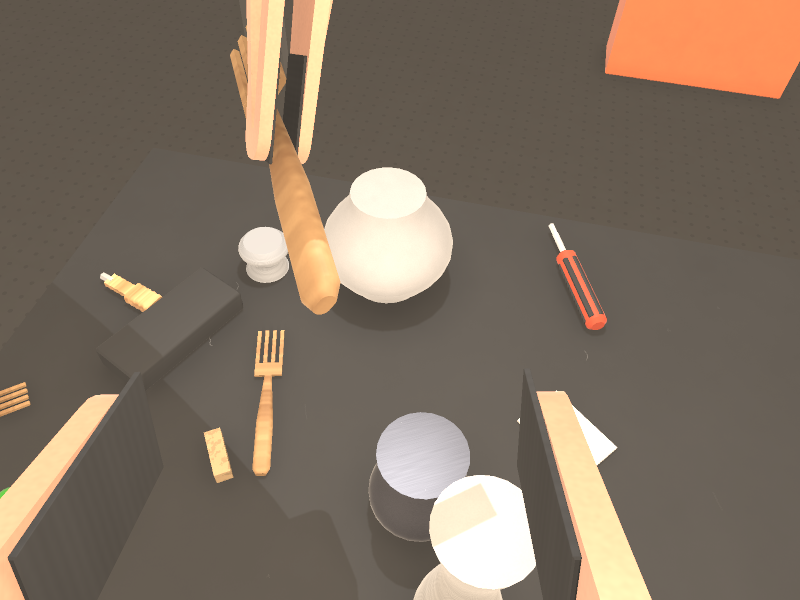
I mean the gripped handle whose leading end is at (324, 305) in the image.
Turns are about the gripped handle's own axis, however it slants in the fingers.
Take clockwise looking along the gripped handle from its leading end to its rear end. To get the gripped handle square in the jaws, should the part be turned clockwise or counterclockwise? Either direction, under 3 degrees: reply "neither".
counterclockwise
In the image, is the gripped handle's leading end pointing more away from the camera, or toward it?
toward
